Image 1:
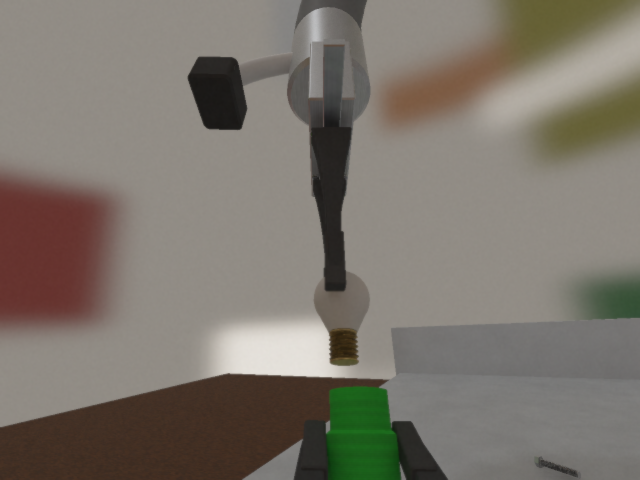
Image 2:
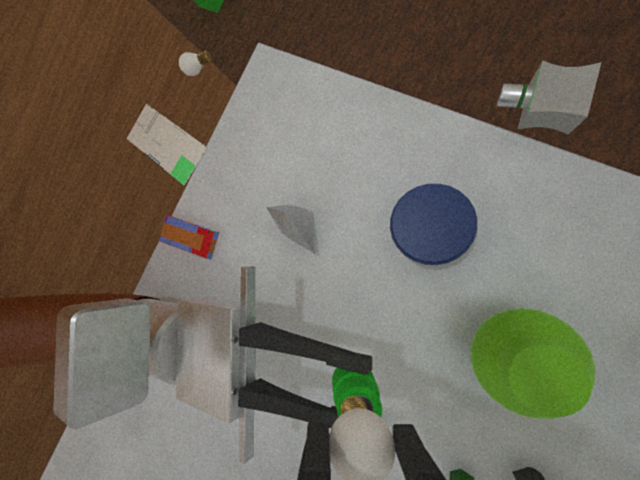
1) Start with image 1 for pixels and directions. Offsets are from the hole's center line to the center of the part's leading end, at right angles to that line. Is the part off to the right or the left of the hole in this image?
The left

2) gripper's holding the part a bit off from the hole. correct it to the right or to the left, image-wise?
to the right

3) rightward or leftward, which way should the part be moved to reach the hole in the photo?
rightward

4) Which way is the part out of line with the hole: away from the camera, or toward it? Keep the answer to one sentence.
It is out of line toward the camera.
